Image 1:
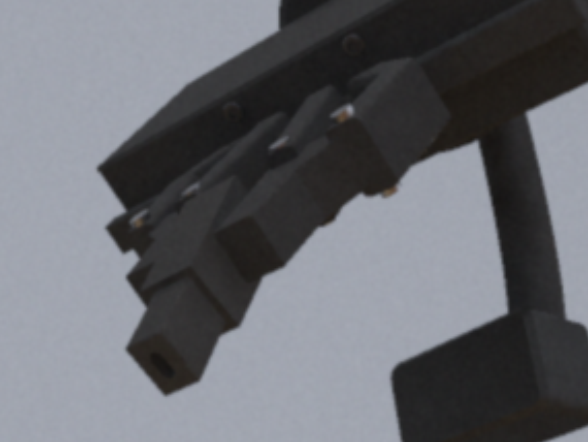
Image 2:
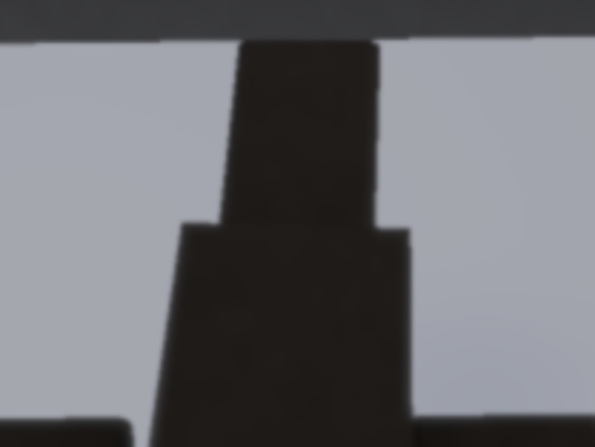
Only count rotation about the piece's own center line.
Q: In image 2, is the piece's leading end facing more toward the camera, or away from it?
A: away
